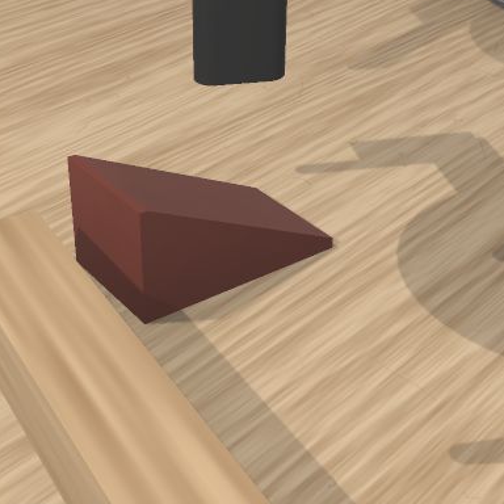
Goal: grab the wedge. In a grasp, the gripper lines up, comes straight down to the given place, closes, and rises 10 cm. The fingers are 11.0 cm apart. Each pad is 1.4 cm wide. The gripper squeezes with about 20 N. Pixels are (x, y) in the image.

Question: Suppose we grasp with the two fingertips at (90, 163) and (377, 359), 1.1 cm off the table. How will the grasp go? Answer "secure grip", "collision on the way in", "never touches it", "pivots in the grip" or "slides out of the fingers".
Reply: secure grip
